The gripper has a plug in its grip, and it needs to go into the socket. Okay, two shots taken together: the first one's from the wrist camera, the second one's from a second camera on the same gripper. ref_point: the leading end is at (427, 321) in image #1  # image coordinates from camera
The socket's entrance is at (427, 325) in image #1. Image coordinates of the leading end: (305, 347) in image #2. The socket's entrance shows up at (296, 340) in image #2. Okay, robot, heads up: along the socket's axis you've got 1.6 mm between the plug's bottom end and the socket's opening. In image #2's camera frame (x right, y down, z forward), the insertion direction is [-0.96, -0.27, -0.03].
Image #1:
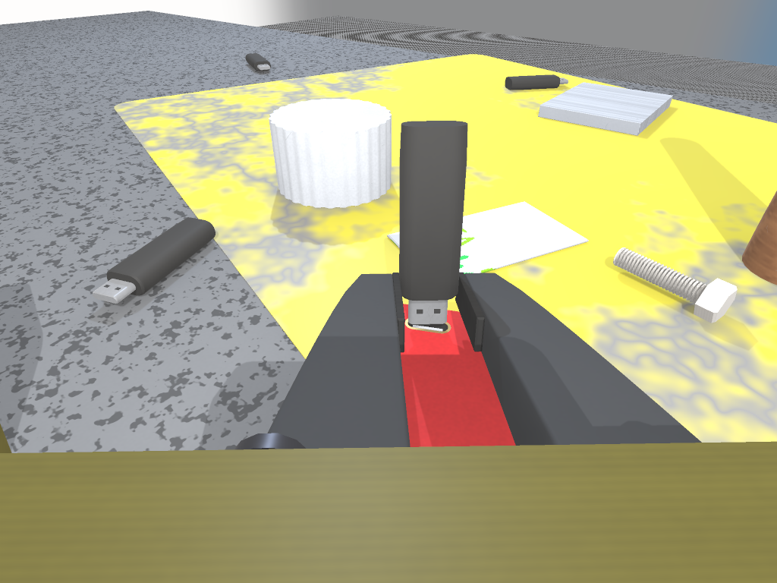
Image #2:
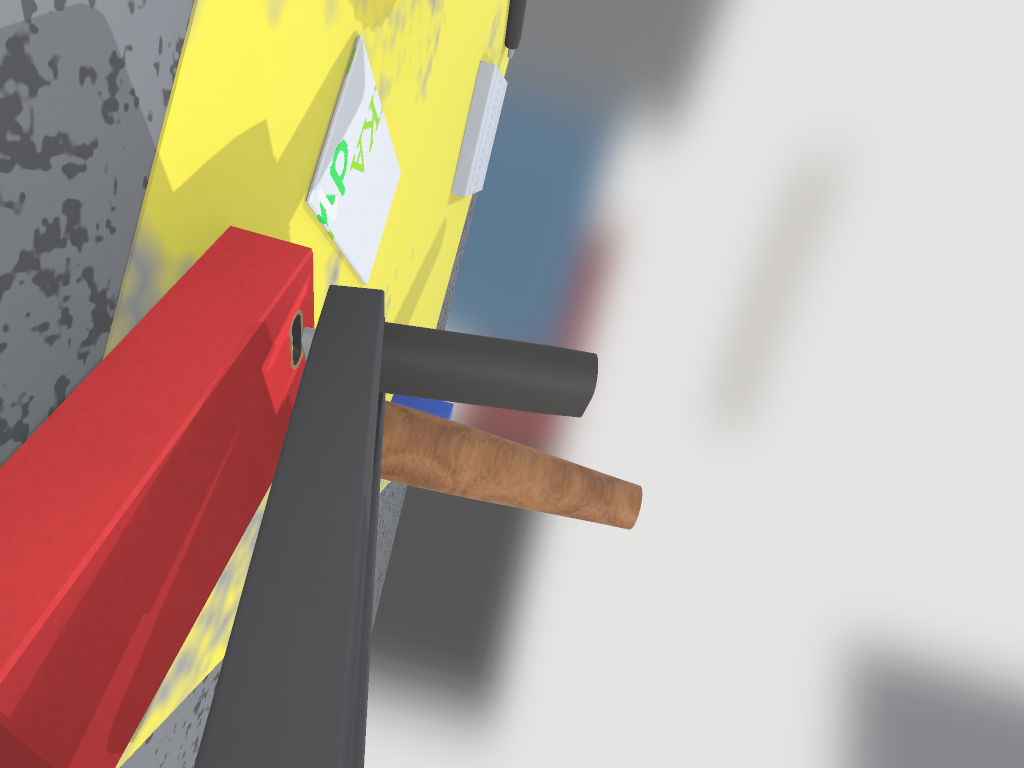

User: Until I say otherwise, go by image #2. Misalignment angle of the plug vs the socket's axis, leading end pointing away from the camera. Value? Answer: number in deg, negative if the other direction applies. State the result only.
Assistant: -4
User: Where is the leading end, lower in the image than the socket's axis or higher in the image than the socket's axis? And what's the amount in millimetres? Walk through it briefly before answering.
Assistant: Leading end at (305, 347), socket at (296, 340)
Gap along the axis ≈ 1.6 mm
Pushed straight in, it lands at (293, 344)
Its miss has a component of 4.8 px down in the image
Scale that way ≈ 7.1 px/mm
Offset = 4.8 / 7.1 = 0.7 mm
=> 0.7 mm lower
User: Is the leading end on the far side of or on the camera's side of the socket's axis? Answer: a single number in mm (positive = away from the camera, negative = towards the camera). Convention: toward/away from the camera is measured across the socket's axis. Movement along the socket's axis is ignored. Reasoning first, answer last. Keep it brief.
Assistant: Image #2: leading end at (305, 347), socket at (296, 340)
Image #1: leading end at (427, 321), socket at (427, 325)
Let g be the gap along the axis, d the offset away from image #2's camera, and s the offset downward in image #2
s ≈ 0.7 mm
In image #2 it looks 1.4 mm out along the axis: 0.95 g + 0.3 d = 1.4
In image #1 it looks -0.1 mm across the axis (right is positive): 0.8 d + 0.61 s = -0.1
Solving: g = 1.7 mm, d = -0.7 mm
=> -0.7
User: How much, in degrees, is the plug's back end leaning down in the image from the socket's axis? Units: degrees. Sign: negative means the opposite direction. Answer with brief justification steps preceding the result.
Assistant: Leading end at (305, 347)
30 mm back along its center line: (516, 376)
If it were straight, that would be at (511, 404)
The difference has a component of 28.1 px up in the image
At about 6.98 px/mm, that's 28.1 / 6.98 = 4.0 mm
Its back end leans asin(4.0 / 30) = 8° that way, so its leading end points down in the image
=> -8
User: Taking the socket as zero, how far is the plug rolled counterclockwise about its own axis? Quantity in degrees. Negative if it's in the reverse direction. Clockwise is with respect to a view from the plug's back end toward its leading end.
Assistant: 14
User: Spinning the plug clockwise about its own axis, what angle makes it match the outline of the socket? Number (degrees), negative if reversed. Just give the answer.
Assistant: 14
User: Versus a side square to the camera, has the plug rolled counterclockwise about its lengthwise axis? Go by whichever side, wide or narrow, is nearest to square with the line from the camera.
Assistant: no
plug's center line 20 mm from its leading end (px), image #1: (430, 234)
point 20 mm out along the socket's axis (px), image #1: (433, 245)
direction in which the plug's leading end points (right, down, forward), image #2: [-0.99, -0.13, -0.10]
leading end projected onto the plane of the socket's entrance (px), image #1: (427, 327)
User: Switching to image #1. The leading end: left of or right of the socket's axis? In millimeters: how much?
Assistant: 0.1 mm left
